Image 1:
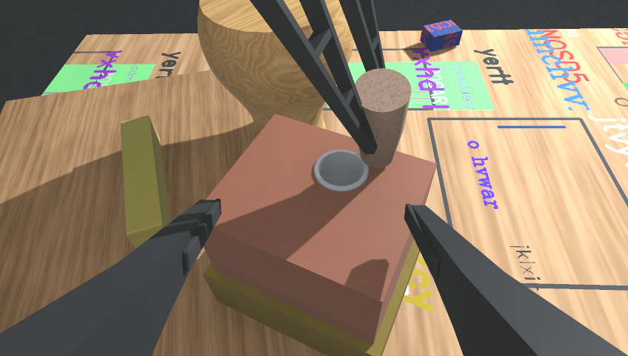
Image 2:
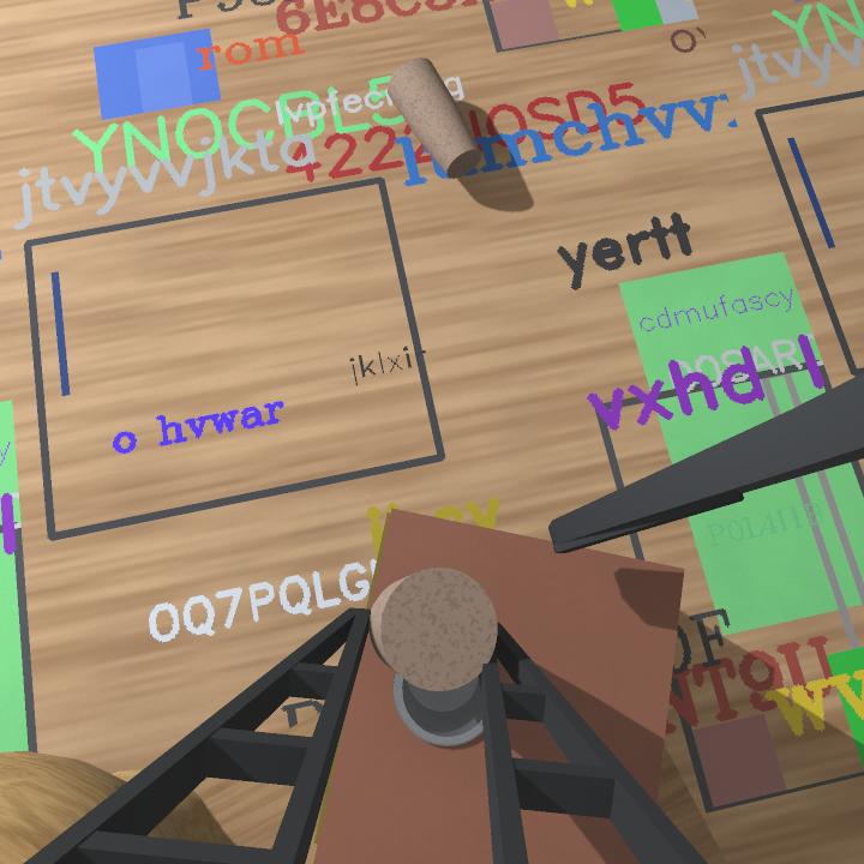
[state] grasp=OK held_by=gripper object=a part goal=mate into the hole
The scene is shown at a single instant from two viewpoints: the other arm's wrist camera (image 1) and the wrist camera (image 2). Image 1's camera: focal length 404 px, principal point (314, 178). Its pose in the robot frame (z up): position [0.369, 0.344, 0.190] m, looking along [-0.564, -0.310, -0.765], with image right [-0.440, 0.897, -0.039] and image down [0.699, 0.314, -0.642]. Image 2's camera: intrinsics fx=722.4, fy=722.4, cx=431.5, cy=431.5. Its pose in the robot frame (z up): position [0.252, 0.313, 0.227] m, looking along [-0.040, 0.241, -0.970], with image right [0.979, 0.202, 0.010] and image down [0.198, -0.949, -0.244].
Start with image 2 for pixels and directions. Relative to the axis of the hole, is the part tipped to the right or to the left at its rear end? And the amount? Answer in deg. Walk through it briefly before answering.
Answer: Tip at (400, 623)
30 mm back along its center line: (426, 626)
If it were straight, that would be at (395, 625)
The difference has a component of 30.6 px to the right
At about 5.35 px/mm, that's 30.6 / 5.35 = 5.7 mm
Its rear end leans asin(5.7 / 30) = 11° that way, so its tip points to the left
Final answer: right, 11°
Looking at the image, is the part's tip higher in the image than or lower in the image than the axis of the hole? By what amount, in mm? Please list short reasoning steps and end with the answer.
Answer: Tip at (400, 623), hole at (447, 688)
Gap along the axis ≈ 1.6 mm
Pushed straight in, it lands at (400, 623)
Its miss has a component of 65.5 px toward the top of the picture
Scale that way ≈ 4.61 px/mm
Offset = 65.5 / 4.61 = 14.2 mm
Final answer: higher, 14.2 mm
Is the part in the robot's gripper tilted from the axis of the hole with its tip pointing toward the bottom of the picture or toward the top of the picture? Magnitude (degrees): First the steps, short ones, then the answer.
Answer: Tip at (400, 623)
30 mm back along its center line: (426, 626)
If it were straight, that would be at (395, 625)
The difference has a component of 1.2 px toward the bottom of the picture
At about 5.54 px/mm, that's 1.2 / 5.54 = 0.2 mm
Its rear end leans asin(0.2 / 30) = 0° that way
Final answer: 0°
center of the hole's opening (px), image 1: (341, 168)
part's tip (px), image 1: (377, 153)
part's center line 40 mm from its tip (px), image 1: (381, 94)
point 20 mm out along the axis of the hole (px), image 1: (341, 135)
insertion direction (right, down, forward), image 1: [0.04, 0.64, 0.77]
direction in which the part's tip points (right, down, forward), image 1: [0.09, 0.49, 0.87]
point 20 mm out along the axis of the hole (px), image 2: (450, 698)
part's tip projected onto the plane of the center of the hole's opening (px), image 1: (376, 156)
